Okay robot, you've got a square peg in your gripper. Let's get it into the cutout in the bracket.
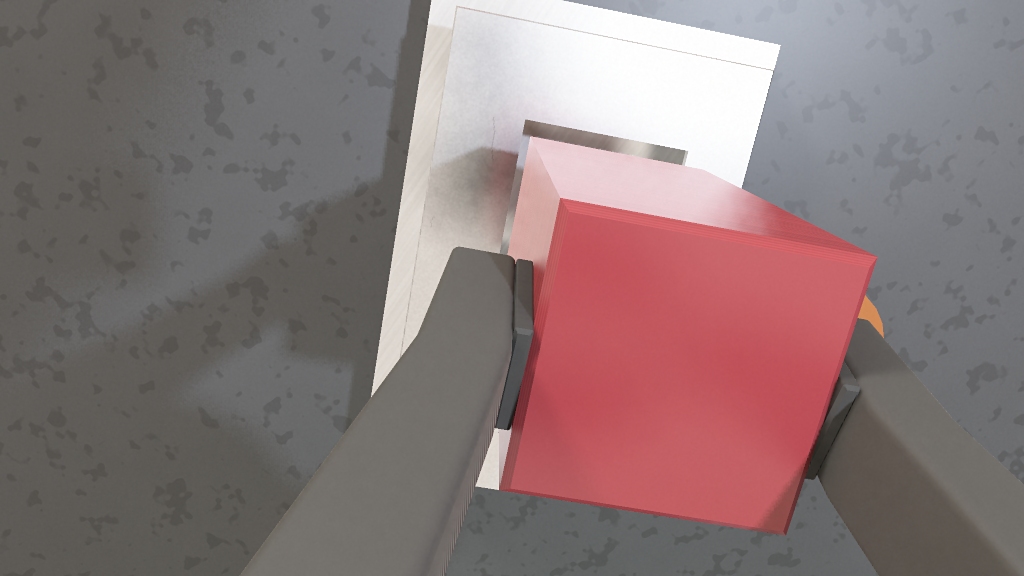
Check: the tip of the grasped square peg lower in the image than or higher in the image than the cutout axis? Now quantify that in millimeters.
higher, 0.1 mm
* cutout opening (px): [589, 216]
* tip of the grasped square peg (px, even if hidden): [597, 237]
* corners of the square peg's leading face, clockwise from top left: [534, 142], [695, 173], [656, 325], [503, 299]
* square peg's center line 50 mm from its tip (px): [636, 303]
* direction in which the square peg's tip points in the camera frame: [-0.02, -0.28, 0.96]
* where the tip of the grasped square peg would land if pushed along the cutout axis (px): [584, 216]
